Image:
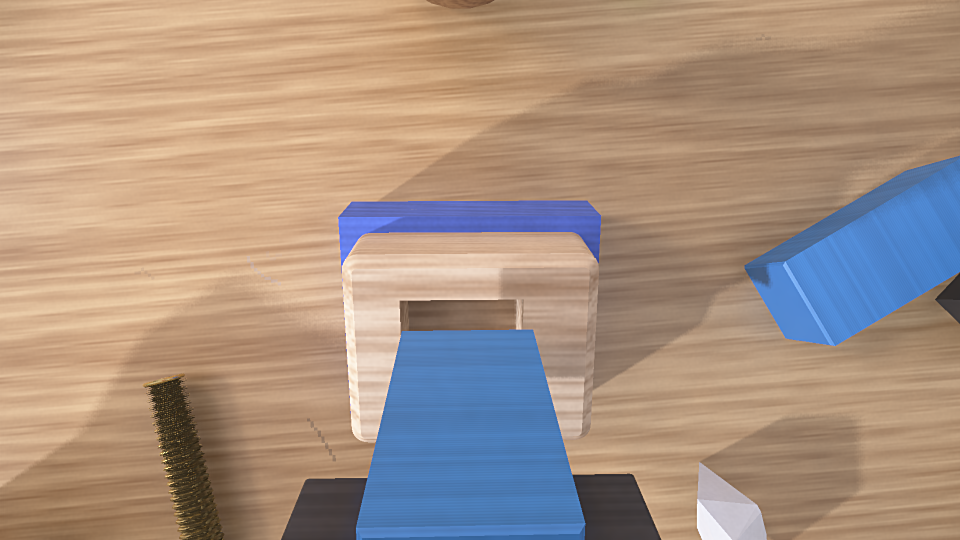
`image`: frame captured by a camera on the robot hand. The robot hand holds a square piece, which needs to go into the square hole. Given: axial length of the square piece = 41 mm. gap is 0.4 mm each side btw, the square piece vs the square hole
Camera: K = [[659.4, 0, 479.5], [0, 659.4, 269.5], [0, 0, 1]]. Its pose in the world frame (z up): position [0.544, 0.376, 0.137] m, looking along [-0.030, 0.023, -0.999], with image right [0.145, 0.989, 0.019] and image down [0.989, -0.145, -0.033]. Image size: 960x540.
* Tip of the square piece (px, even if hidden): [468, 387]
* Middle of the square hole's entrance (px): [462, 357]
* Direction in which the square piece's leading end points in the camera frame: [-0.02, -0.29, 0.96]
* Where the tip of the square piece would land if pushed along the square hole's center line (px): [468, 359]
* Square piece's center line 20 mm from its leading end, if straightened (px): [468, 470]
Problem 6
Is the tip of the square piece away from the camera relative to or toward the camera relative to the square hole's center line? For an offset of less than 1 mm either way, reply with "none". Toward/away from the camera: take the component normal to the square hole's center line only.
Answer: none
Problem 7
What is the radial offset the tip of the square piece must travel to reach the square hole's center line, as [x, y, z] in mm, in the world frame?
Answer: [-0.6, -0.8, 0.2]
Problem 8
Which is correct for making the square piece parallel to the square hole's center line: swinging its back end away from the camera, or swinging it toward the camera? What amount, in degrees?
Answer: 0°
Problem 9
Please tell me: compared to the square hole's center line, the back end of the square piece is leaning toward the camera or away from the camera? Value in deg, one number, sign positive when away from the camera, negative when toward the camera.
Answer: 0
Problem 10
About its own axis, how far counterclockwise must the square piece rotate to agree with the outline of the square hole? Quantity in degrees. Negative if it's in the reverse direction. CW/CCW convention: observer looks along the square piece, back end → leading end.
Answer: 0
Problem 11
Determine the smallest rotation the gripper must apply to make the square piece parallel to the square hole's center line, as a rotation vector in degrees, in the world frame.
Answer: [0, 0, 0]
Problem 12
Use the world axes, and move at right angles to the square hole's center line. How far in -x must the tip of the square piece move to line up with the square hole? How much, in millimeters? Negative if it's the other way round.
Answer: +0.6
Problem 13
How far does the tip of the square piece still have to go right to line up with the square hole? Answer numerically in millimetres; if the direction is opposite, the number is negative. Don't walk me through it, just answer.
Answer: -0.9
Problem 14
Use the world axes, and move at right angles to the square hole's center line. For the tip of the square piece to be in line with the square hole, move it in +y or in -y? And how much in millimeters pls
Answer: 0.8 mm -y
